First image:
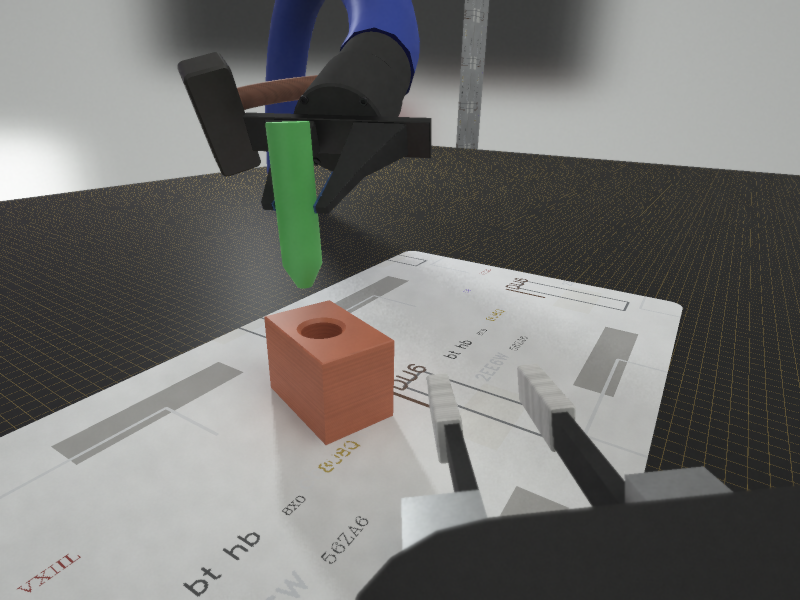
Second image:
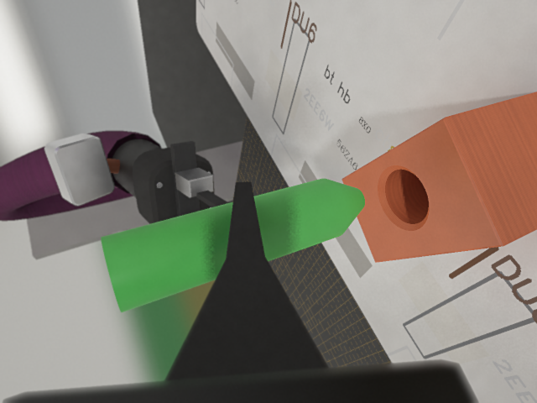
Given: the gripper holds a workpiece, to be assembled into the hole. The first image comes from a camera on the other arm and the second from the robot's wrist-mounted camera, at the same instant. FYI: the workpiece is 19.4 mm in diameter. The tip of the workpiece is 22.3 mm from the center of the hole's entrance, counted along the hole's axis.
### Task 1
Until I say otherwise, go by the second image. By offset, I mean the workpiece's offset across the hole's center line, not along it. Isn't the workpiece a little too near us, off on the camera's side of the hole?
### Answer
Yes
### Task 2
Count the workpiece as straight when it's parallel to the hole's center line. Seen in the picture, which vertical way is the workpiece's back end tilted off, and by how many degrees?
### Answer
Up, 2°
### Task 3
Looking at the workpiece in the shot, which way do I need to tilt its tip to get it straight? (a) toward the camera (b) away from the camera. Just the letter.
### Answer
a
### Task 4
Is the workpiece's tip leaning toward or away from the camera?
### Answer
It's leaning away from the camera.
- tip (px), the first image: (304, 285)
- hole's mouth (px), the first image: (321, 327)
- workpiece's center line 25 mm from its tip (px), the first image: (299, 237)
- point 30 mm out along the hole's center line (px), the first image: (319, 273)
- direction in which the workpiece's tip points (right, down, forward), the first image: [0.03, 0.93, 0.37]
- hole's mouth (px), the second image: (401, 198)
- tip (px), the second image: (357, 198)
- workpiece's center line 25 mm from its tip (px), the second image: (293, 218)
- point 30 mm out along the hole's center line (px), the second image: (334, 223)
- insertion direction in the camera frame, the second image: [0.89, -0.28, 0.36]
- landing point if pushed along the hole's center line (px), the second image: (407, 181)
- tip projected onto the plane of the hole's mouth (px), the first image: (307, 325)
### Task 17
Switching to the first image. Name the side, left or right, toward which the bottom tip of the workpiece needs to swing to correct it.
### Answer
left
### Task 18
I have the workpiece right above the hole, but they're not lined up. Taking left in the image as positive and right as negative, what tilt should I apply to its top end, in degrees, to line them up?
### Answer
-3°
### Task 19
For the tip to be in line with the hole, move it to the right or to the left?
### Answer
right
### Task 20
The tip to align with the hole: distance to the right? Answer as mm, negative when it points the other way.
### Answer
7.3
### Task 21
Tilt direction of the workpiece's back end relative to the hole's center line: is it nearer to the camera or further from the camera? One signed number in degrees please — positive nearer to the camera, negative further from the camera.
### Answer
-1
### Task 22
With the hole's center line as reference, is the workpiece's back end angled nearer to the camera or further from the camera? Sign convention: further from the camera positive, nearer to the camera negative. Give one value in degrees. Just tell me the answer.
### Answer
1
